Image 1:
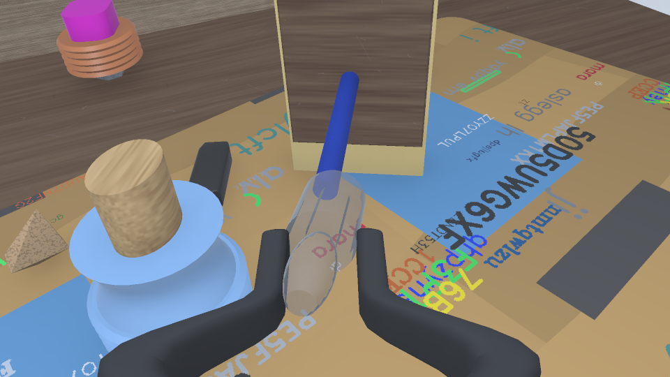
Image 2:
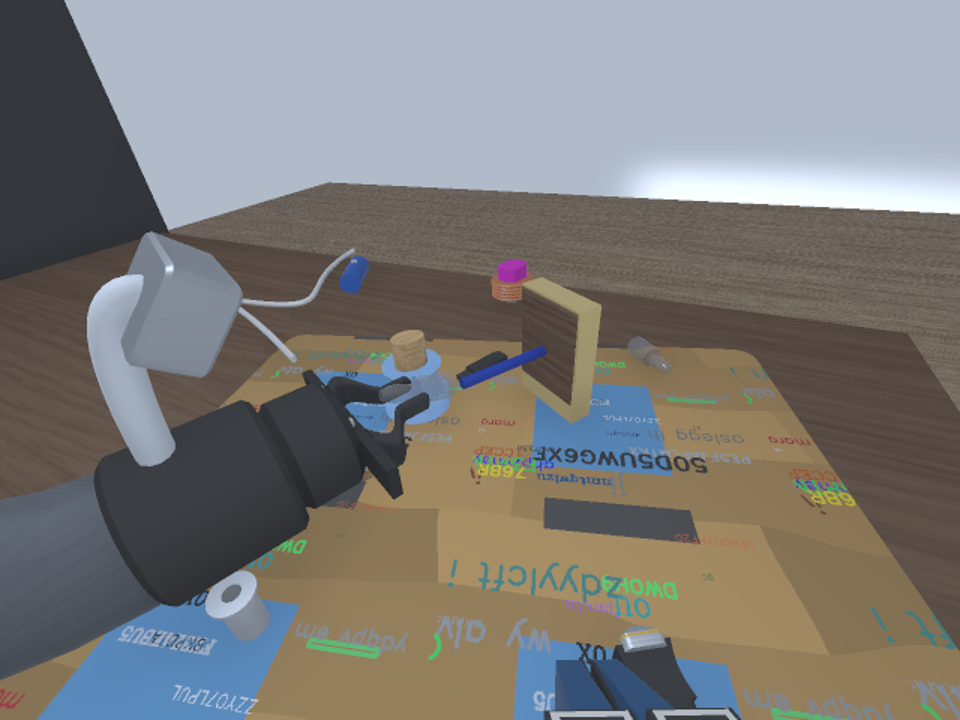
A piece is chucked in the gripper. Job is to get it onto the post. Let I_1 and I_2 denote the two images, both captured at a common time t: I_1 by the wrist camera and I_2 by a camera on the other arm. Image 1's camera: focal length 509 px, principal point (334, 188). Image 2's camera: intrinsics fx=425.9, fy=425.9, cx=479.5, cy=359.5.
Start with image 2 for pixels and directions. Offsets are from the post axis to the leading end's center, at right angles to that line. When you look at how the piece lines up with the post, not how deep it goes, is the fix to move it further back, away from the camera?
Yes
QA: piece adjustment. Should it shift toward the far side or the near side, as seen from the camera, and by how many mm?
Far side, 8.4 mm
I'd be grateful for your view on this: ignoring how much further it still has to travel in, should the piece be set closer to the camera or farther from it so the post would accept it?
farther
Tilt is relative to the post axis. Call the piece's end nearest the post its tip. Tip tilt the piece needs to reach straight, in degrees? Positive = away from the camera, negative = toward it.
-9°
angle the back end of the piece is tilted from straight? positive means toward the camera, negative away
+9°
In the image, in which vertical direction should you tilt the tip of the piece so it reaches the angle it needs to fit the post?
Up
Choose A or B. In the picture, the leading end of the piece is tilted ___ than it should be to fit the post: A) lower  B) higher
A
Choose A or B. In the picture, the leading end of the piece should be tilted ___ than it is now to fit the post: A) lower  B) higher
B
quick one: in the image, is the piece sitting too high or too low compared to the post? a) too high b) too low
a
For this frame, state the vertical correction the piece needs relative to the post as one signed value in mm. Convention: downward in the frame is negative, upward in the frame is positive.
-2.8 mm
